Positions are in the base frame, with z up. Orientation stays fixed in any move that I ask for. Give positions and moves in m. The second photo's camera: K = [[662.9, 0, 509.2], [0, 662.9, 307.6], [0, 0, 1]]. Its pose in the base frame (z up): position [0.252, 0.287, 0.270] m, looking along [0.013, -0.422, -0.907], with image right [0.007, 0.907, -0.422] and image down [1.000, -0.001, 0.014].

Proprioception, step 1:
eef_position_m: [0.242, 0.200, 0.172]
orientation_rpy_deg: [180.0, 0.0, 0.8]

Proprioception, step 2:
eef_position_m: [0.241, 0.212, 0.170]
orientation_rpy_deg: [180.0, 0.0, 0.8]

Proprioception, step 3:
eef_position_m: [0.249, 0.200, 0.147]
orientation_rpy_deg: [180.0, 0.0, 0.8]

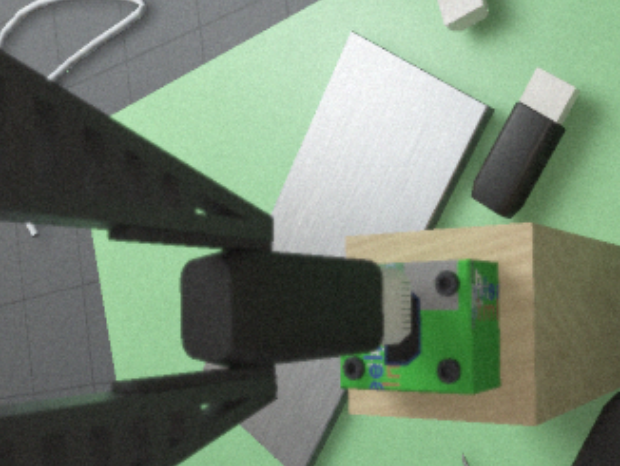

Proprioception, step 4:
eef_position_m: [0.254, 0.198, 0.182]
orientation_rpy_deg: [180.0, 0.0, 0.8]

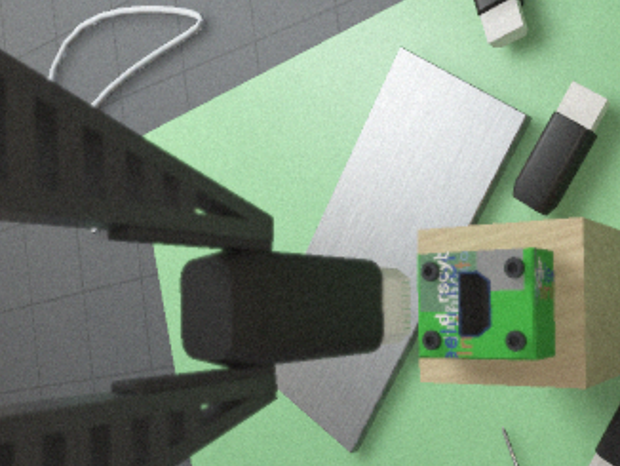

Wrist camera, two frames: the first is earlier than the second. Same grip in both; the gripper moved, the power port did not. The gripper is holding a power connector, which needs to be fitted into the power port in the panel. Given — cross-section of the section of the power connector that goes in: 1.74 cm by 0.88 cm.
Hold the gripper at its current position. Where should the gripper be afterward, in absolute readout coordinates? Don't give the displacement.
[0.254, 0.198, 0.182]
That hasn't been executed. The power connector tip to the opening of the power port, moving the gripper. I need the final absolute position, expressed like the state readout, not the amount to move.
[0.254, 0.198, 0.143]
